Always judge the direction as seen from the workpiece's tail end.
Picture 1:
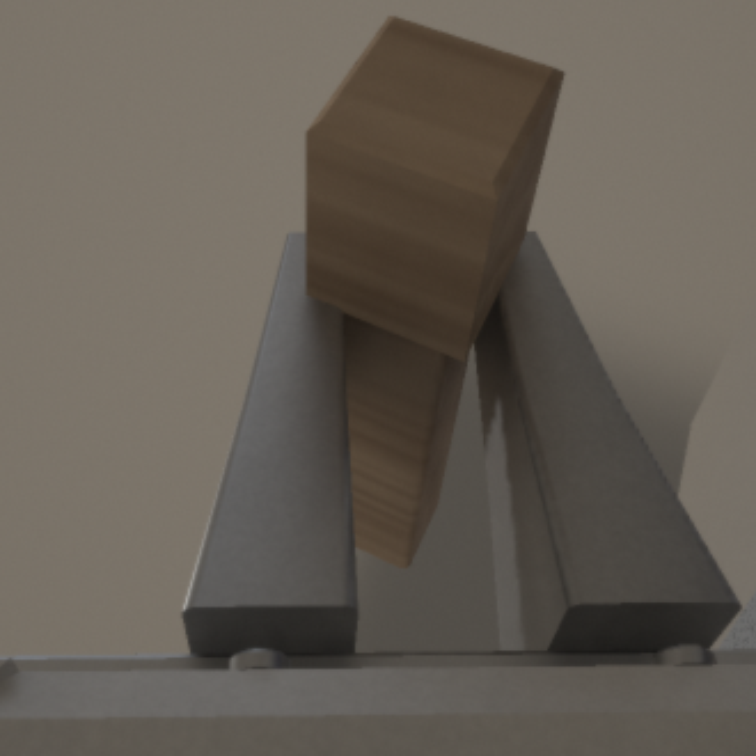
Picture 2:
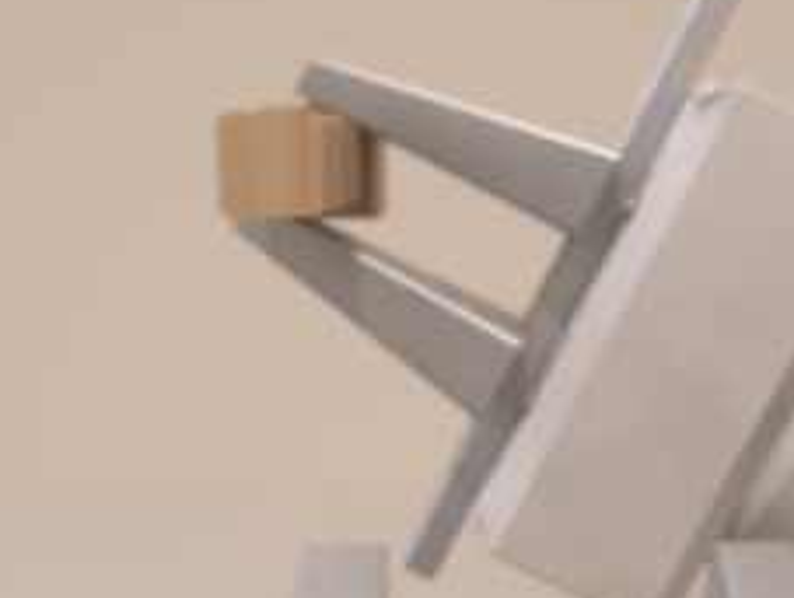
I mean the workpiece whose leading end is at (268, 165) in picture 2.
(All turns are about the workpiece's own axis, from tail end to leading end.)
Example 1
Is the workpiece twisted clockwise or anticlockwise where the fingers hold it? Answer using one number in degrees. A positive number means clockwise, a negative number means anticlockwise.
27

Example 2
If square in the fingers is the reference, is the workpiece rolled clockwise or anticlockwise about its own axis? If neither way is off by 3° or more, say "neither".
Clockwise
